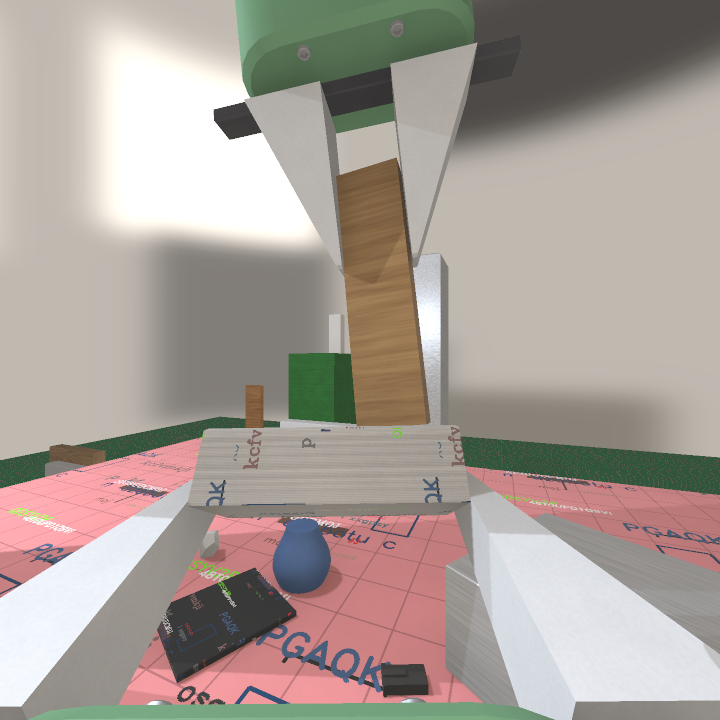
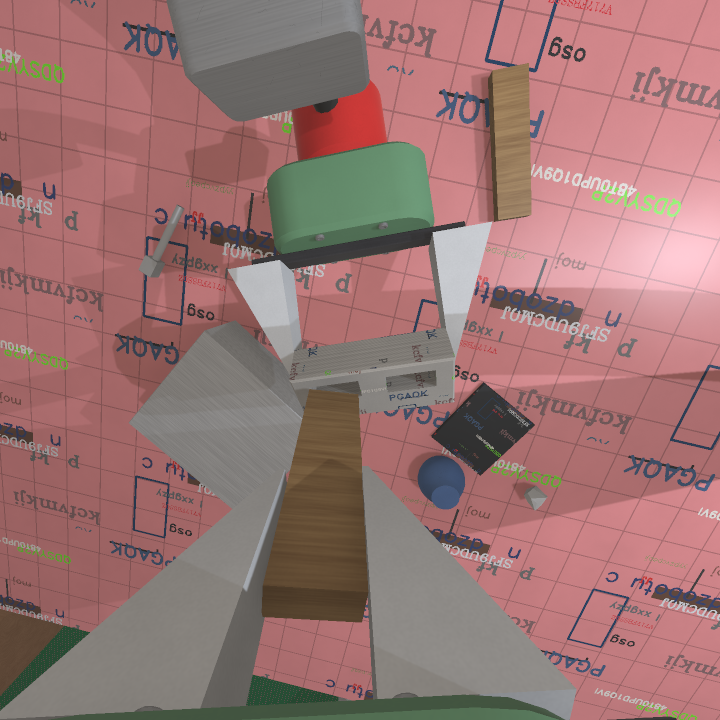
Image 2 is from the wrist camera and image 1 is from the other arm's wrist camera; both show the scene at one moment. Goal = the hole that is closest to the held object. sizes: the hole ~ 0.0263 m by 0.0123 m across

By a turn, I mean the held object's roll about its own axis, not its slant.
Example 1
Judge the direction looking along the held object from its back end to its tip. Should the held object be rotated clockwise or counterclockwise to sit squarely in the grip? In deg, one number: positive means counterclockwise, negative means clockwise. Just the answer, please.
8.7
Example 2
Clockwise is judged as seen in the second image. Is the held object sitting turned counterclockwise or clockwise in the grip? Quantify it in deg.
Clockwise, 8.7°
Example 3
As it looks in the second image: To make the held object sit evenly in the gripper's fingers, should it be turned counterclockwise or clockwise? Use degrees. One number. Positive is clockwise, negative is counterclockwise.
-8.7
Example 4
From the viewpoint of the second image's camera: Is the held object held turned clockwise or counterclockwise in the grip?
Clockwise
